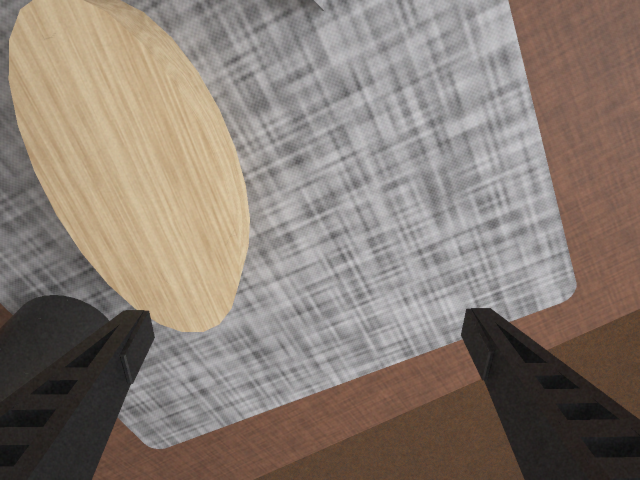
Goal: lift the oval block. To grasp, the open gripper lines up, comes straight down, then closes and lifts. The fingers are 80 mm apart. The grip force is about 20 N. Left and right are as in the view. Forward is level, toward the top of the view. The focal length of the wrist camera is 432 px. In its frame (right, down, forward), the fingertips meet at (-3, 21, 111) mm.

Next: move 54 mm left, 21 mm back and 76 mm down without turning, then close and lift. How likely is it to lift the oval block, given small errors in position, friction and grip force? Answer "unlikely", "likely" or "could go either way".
likely

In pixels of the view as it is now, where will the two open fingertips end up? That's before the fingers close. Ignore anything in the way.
(91, 253) and (278, 252)
